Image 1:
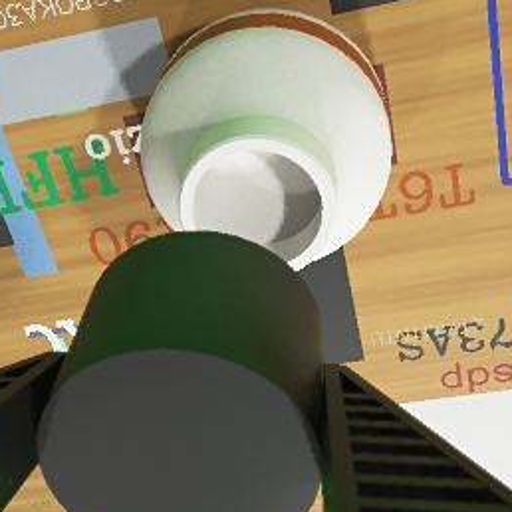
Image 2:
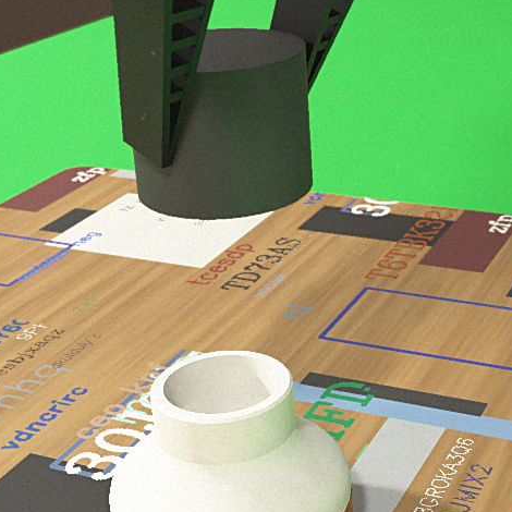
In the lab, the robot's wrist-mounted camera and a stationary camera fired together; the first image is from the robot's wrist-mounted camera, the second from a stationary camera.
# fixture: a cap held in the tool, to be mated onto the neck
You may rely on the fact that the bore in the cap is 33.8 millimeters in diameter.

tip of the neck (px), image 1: [256, 211]
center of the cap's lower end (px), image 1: [204, 333]
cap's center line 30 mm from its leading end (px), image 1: [178, 461]
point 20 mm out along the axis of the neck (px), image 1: [249, 261]
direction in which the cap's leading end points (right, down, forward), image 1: [0.08, -0.57, 0.82]
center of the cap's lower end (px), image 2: [226, 187]
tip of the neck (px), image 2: [221, 383]
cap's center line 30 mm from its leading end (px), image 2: [214, 51]
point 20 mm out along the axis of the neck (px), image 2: [214, 304]
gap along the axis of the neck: 46.3 mm
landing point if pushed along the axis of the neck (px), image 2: [242, 374]
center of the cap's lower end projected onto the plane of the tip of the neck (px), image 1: [230, 204]
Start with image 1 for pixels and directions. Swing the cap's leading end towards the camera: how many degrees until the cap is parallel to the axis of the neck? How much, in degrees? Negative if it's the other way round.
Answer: 0
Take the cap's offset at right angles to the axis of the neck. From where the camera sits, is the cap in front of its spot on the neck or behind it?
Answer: in front
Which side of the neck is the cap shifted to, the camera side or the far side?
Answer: The camera side, 0.7 mm.
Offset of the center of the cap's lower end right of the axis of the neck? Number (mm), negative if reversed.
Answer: -5.6
